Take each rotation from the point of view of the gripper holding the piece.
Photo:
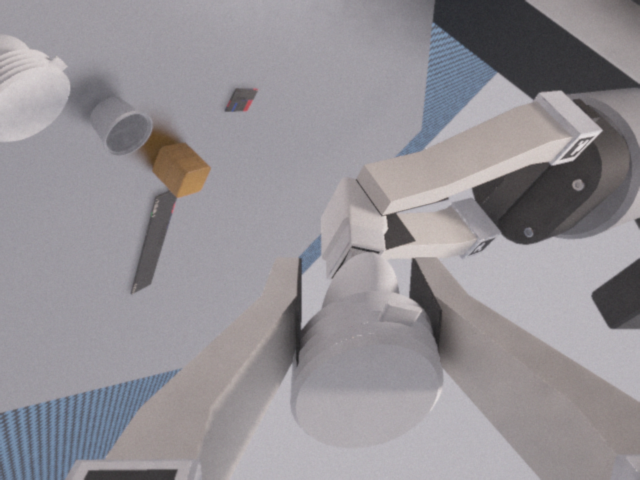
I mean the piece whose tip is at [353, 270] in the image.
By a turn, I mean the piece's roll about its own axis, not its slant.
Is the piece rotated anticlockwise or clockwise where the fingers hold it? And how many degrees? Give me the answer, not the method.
clockwise, 17.0 deg
